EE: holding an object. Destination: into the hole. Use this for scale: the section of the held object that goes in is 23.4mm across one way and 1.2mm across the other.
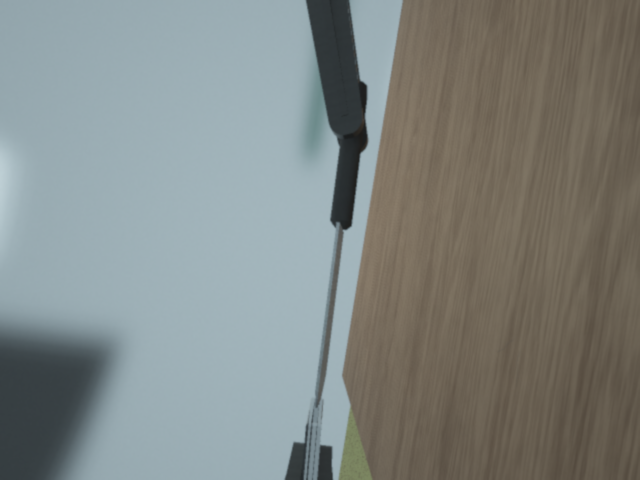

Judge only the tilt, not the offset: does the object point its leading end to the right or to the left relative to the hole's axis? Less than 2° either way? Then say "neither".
Left

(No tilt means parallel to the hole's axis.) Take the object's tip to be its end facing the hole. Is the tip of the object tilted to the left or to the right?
The tip is tilted to the left.
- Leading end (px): [318, 403]
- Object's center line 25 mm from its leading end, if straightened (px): [323, 338]

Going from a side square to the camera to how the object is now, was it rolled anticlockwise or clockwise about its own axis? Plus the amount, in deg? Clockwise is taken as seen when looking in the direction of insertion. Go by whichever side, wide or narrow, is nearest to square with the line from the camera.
6° clockwise
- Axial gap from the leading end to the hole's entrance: 0.4 mm

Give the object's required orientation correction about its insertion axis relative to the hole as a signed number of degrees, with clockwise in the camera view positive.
-6°

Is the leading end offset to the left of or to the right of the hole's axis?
Right

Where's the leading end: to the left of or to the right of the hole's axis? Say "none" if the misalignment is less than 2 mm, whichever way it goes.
none
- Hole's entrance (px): [315, 409]
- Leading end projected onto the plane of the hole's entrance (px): [318, 404]

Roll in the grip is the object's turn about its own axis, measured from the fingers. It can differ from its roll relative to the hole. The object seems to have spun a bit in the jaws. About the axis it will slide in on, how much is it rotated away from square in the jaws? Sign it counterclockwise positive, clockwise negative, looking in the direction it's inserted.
5°

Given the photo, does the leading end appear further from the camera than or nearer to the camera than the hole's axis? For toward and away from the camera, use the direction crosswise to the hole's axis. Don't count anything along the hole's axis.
Further
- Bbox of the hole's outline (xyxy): [311, 398, 319, 422]
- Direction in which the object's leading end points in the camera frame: [-0.13, 0.98, -0.13]
